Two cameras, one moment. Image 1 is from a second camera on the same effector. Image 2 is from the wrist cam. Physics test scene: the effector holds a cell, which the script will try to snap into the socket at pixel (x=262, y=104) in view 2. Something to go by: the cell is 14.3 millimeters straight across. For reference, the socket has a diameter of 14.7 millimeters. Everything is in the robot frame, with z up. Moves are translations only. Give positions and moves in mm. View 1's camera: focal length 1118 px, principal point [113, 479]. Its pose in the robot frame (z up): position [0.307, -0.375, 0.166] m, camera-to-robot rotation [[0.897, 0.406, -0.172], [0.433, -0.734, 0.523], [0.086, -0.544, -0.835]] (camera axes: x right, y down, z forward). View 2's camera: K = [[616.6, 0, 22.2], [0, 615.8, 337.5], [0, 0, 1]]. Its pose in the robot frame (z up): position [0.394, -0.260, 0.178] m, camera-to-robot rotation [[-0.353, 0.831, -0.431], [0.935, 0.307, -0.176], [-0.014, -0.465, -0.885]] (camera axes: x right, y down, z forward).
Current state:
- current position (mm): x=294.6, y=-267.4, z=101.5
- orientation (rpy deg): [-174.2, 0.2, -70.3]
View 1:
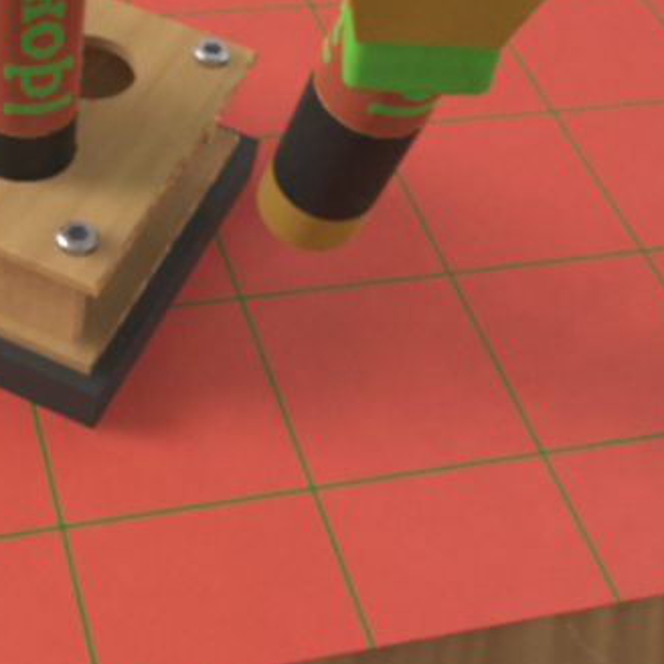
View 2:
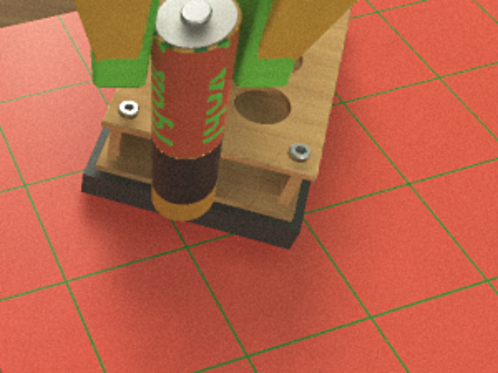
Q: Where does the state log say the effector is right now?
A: x=294.6, y=-267.4, z=101.5
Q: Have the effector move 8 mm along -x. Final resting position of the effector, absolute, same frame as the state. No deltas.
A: x=286.6, y=-267.4, z=101.5
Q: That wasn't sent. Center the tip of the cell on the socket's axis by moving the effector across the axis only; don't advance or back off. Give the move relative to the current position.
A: x=-38.6, y=12.1, z=0.0
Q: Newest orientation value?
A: [-174.2, 0.2, -70.3]
